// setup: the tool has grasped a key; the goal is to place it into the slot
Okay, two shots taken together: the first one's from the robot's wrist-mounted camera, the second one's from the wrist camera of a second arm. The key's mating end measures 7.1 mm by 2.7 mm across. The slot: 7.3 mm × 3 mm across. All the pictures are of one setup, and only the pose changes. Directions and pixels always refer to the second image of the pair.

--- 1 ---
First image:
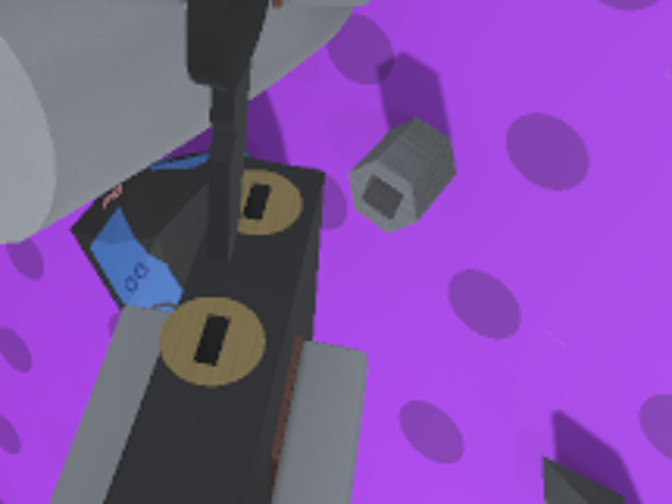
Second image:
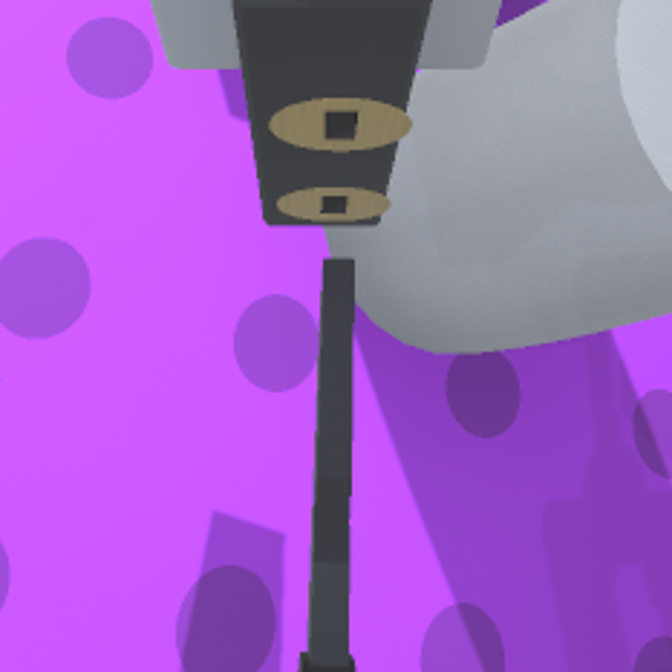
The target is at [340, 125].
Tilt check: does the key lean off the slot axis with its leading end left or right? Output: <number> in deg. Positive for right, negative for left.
2

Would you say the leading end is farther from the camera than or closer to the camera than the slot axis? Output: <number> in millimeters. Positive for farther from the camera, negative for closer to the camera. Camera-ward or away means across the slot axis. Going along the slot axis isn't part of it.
3

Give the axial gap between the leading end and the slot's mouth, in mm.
12 mm

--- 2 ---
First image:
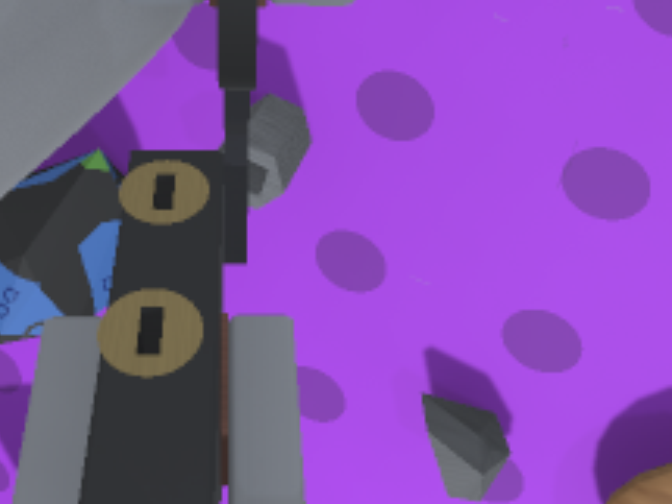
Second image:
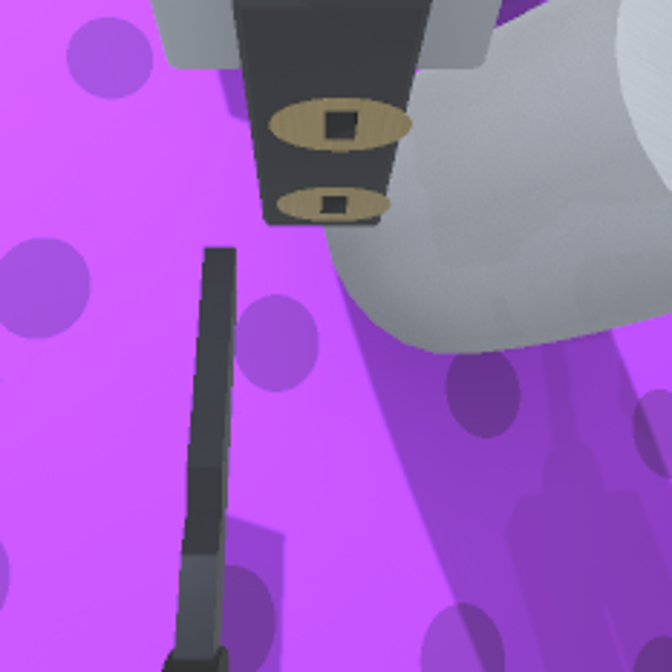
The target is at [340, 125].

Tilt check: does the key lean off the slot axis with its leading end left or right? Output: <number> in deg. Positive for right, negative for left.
0

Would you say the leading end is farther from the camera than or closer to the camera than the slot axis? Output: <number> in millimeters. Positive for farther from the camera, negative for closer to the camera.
2

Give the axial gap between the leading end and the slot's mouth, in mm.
11 mm

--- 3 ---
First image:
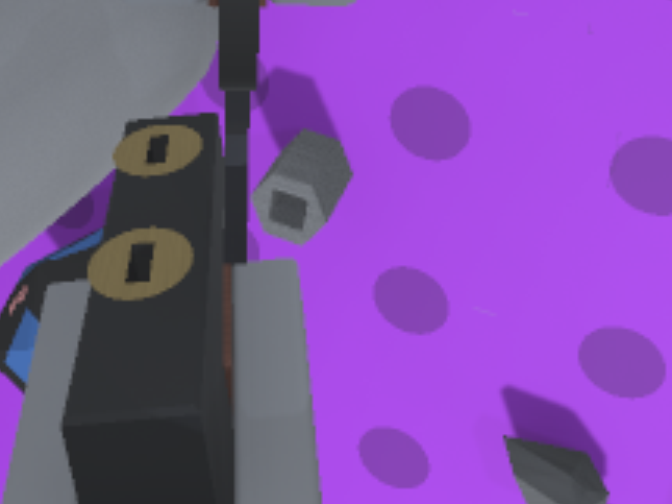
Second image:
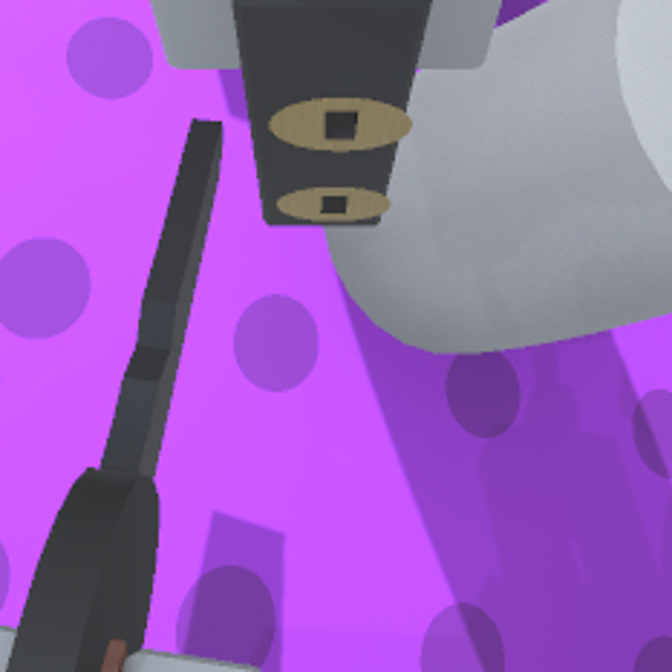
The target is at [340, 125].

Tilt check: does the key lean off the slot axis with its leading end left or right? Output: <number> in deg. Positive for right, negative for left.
8

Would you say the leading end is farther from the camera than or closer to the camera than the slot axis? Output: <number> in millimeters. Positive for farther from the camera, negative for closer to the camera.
-1

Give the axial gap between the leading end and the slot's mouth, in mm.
1 mm

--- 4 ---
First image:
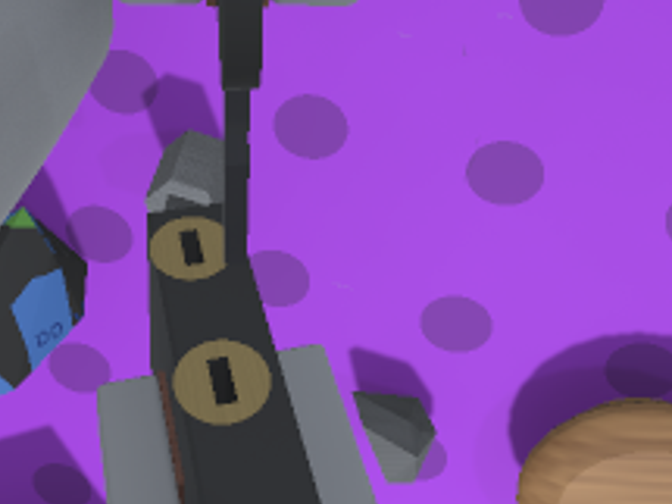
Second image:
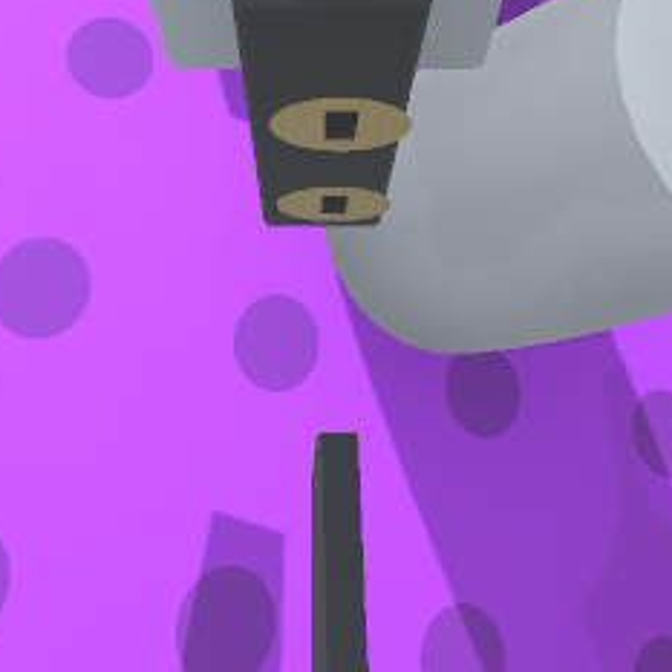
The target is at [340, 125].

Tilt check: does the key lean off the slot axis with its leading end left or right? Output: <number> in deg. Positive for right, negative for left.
-1

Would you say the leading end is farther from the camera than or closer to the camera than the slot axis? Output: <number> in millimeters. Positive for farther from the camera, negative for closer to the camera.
-4

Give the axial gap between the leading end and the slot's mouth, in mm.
26 mm

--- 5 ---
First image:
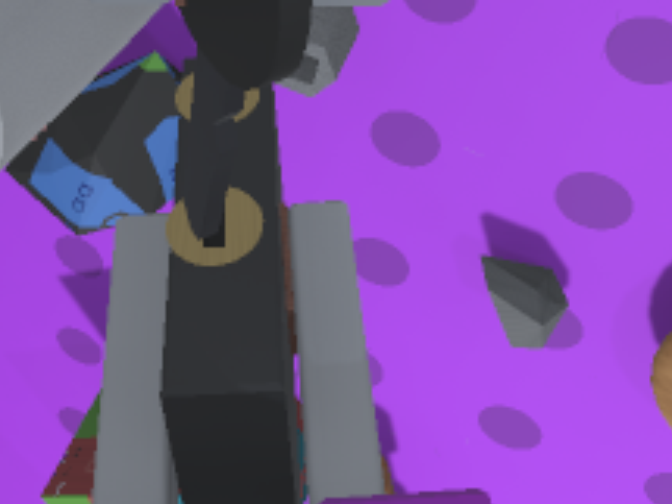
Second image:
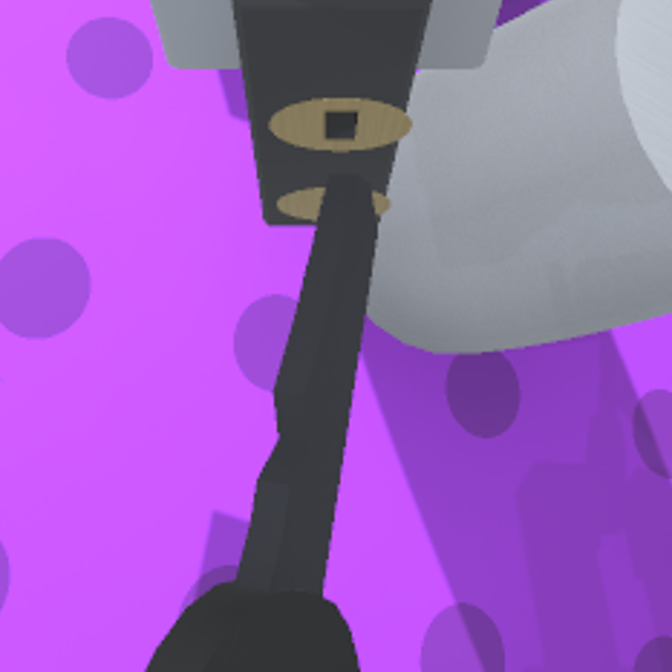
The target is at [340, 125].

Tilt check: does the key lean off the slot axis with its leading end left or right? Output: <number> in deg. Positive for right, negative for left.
10

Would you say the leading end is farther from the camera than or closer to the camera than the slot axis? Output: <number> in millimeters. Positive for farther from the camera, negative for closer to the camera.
-7

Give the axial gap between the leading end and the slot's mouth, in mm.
7 mm
